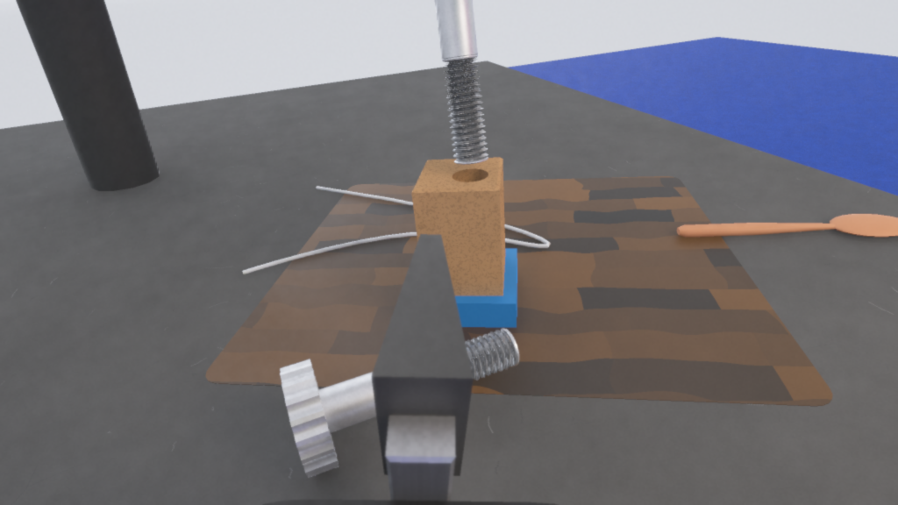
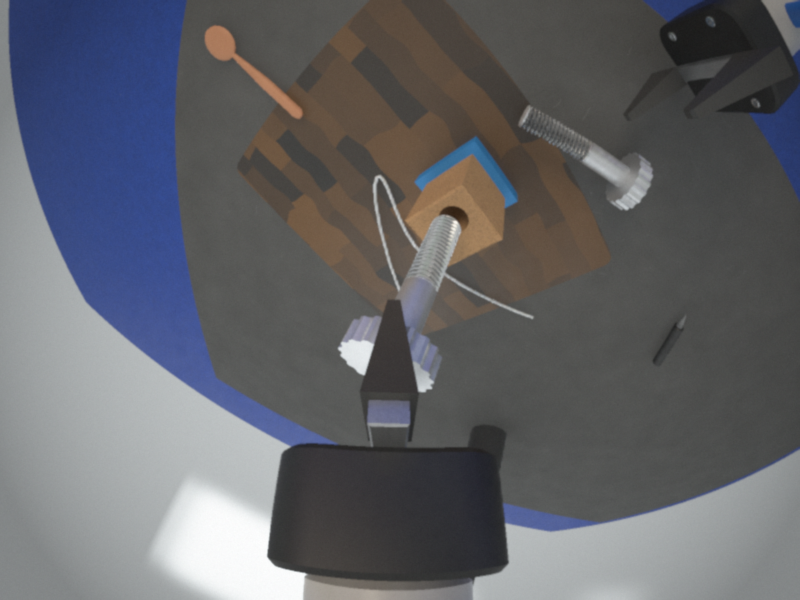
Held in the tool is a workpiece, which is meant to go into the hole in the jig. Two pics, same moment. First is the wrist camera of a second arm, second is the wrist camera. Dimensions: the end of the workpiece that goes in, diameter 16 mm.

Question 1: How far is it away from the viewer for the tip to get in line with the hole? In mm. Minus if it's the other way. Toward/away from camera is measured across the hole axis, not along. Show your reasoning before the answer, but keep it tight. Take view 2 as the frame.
View 2: tip at [446, 226], hole at [453, 219]
View 1: tip at [471, 161], hole at [470, 175]
Let g be the gap along the axis, d the offset away from view 2's camera, and s the offset to the right in view 2
s ≈ -2.2 mm
In view 2 it looks 4.6 mm out along the axis: 0.5 g + 0.87 d + 0.01 s = 4.6
In view 1 it looks 6.2 mm out along the axis: 0.93 g + 0.31 d - 0.18 s = 6.2
Solving: g = 5.5 mm, d = 2.1 mm
=> -2.1
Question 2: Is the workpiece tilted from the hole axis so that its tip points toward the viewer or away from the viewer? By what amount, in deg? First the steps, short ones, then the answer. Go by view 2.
If it were straight, the workpiece would be seen about 32° from end-on
It's seen about 42° from end-on
Its tail end leans 42 - 32 = 10° away from the viewer, so its tip points toward the viewer
=> 10° toward
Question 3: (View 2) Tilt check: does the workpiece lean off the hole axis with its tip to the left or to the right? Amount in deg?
2° right
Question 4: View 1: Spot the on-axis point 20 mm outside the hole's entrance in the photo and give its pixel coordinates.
[467, 132]
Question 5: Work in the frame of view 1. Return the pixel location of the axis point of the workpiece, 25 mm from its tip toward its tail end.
[465, 104]
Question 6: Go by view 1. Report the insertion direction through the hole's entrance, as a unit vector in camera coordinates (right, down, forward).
[0.08, 0.87, 0.49]
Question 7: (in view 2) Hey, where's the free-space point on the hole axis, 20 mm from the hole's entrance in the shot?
[446, 238]
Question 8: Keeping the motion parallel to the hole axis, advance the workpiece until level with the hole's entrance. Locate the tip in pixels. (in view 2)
[448, 221]
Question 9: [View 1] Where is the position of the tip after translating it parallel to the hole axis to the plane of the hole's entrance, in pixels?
[472, 172]
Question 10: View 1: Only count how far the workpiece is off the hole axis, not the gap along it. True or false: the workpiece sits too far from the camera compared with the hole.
True
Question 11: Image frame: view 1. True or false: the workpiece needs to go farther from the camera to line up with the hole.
False
